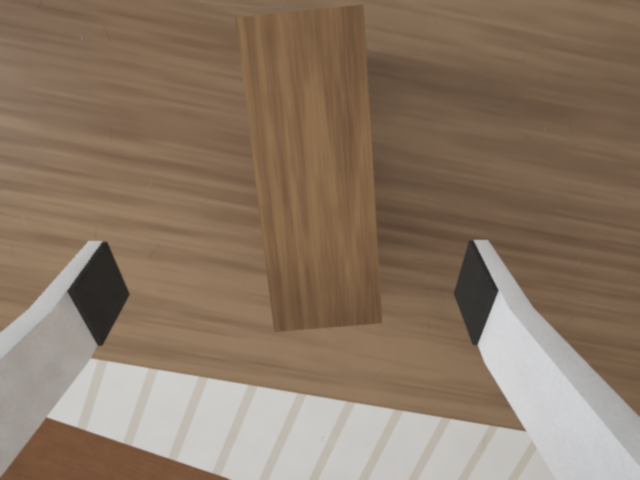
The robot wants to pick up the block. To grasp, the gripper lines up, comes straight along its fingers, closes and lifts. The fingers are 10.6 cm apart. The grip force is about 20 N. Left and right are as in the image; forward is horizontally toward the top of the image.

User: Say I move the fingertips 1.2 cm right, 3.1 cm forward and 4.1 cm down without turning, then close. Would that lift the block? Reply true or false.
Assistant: true

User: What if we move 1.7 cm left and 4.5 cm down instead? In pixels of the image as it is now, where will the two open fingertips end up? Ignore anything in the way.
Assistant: (133, 237) and (382, 236)

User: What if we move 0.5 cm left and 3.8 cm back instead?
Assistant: (117, 378) and (435, 378)

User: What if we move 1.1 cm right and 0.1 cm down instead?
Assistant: (157, 268) and (496, 267)

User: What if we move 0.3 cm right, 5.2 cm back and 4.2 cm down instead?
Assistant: (187, 352) and (425, 351)

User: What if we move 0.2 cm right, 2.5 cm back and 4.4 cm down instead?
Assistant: (182, 293) and (426, 293)

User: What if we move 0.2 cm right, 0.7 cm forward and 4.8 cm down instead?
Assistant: (178, 219) and (428, 218)

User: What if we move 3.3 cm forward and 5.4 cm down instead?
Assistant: (174, 156) and (422, 156)
